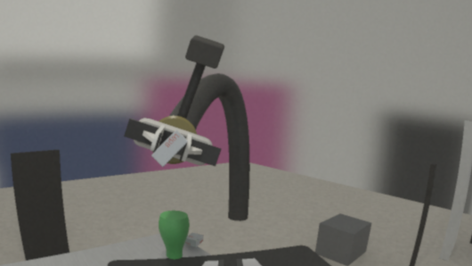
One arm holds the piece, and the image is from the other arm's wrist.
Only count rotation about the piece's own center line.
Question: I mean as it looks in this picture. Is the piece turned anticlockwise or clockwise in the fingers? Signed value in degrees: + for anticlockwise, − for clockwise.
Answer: -26.6
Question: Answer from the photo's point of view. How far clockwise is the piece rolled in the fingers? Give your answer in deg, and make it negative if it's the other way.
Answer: 26.6
